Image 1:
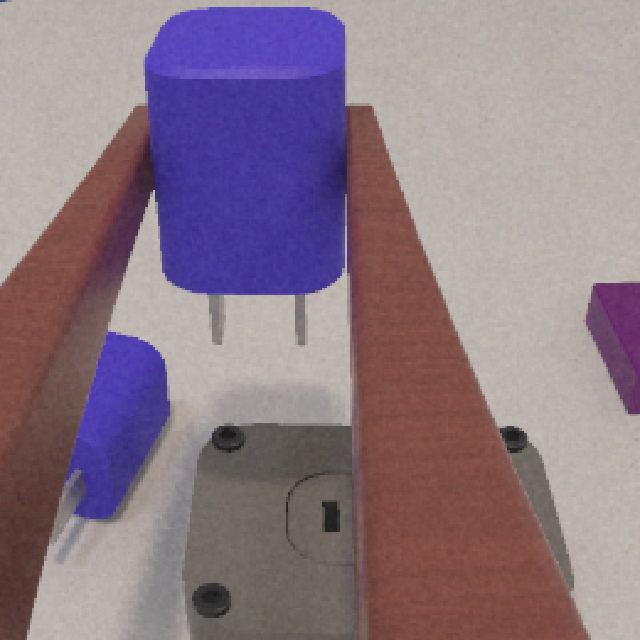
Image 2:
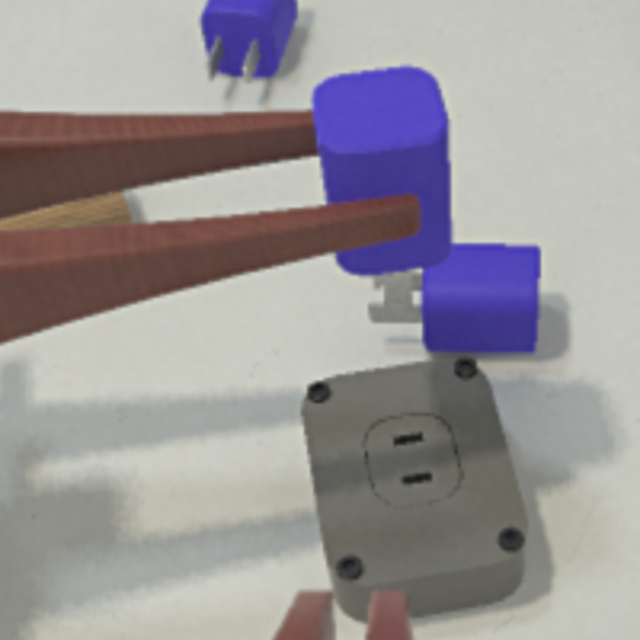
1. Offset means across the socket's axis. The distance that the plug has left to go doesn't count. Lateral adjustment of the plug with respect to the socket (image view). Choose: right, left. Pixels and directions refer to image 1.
Right
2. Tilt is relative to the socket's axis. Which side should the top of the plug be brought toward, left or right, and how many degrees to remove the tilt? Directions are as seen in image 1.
Right, 2.0°
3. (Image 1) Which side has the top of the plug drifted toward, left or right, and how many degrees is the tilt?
Left, 2.0°
